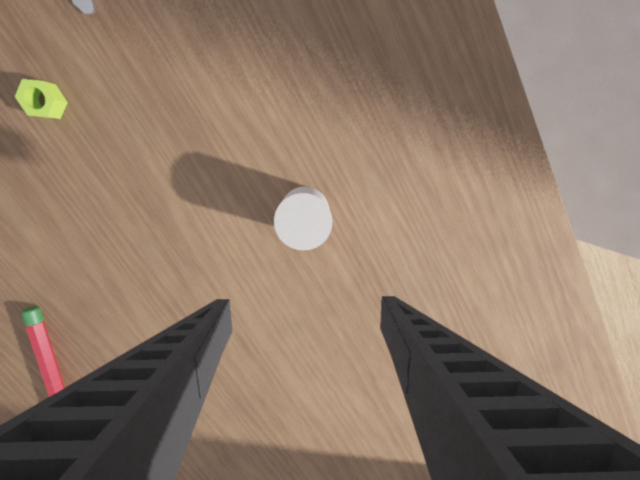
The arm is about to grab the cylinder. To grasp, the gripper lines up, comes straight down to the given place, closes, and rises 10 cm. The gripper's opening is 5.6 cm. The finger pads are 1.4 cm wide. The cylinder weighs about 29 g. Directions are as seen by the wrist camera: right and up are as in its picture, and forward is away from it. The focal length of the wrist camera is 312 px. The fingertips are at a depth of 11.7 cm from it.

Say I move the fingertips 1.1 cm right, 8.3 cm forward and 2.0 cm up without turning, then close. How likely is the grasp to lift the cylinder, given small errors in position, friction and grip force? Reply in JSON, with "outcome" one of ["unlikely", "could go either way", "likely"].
{"outcome": "unlikely"}

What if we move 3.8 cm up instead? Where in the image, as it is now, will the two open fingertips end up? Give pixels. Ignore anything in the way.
[231, 212] and [380, 210]

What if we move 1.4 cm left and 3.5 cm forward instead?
[223, 297] and [338, 295]
